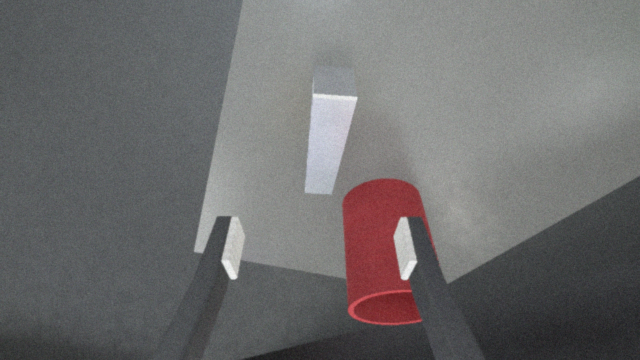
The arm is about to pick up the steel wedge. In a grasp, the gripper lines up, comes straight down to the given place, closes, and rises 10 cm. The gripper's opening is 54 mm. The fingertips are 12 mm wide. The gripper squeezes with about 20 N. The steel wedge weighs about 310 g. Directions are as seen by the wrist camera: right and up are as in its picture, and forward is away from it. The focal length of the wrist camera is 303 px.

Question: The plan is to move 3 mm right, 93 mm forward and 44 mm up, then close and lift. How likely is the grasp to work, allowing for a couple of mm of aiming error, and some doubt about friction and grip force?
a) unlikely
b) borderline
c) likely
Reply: c

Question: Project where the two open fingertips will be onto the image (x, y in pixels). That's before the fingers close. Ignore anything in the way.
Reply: [283, 137] and [365, 138]

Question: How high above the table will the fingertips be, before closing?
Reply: 8 mm
